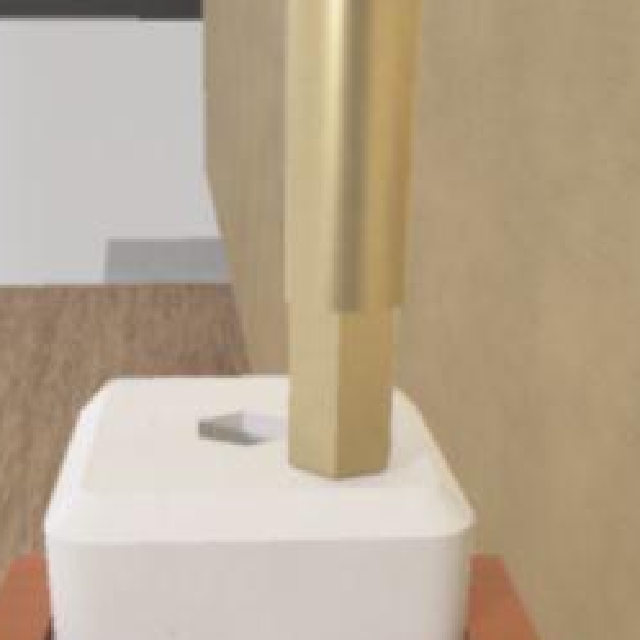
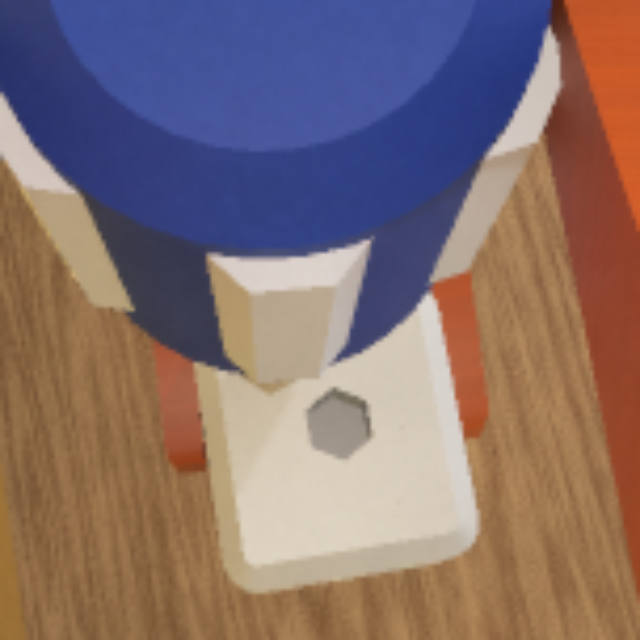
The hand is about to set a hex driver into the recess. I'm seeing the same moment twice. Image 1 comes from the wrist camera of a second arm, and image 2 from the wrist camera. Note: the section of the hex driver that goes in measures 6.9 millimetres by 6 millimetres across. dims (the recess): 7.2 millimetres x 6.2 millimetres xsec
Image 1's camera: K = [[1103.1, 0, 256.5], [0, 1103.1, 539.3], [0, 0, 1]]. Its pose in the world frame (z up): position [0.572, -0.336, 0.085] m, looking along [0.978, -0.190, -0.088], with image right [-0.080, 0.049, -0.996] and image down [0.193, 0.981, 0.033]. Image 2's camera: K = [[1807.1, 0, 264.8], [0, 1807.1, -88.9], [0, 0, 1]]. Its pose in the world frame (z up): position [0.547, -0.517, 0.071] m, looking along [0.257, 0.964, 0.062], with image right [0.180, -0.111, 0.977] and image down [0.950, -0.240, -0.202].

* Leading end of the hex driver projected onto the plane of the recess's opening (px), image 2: (271, 360)
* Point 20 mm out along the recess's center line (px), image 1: (242, 106)
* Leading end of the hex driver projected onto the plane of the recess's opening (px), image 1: (340, 464)
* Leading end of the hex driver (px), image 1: (340, 462)
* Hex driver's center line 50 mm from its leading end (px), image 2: (269, 269)
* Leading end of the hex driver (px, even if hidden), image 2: (271, 360)

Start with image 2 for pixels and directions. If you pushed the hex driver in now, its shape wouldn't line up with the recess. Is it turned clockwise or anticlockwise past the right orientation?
It's turned clockwise past it.

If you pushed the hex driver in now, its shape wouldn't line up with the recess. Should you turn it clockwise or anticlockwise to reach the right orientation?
Turn it anticlockwise.
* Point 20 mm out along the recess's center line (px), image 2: (346, 400)
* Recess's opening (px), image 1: (244, 427)
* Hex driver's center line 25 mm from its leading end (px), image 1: (354, 7)
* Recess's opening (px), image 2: (338, 423)
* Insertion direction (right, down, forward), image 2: [0.01, 0.37, 0.93]

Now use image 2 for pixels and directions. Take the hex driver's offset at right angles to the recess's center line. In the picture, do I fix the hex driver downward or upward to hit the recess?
Fix it downward in the picture.

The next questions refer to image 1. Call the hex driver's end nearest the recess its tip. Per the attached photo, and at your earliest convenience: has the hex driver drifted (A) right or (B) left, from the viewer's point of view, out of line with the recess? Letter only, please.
A

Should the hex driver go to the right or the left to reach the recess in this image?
The left
